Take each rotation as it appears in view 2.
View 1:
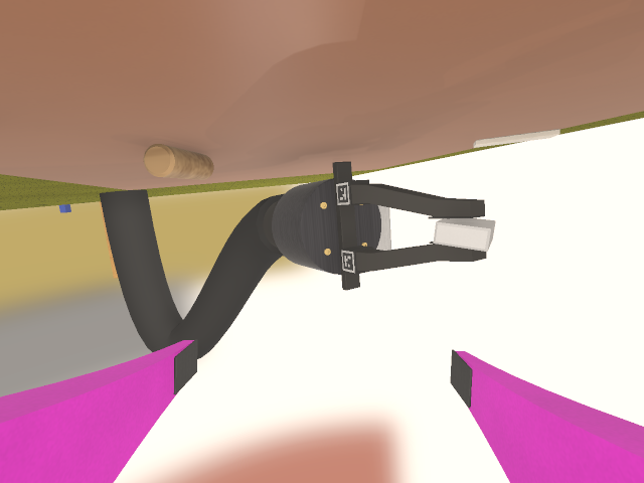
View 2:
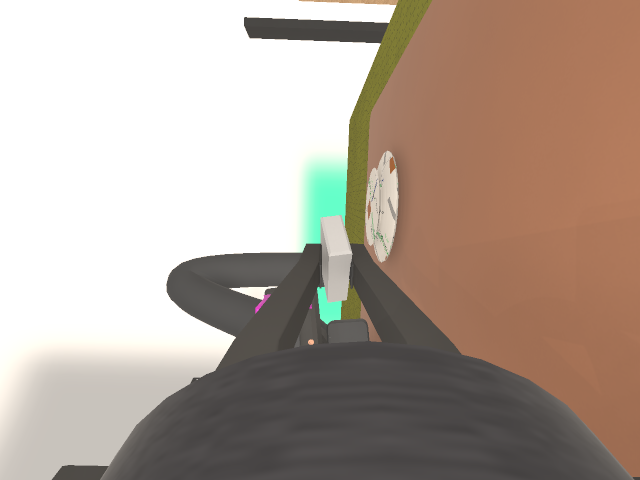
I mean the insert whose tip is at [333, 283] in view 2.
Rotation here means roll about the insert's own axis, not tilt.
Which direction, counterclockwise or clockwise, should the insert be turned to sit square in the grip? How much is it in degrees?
Clockwise, 10°
